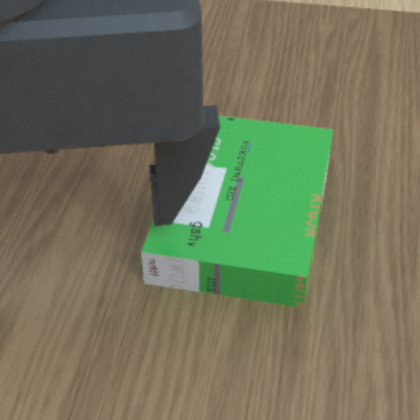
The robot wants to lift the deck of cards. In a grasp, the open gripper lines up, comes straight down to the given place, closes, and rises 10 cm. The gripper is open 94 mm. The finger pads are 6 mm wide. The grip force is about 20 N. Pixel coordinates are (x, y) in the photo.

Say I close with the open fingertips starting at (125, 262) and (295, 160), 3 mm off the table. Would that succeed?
No
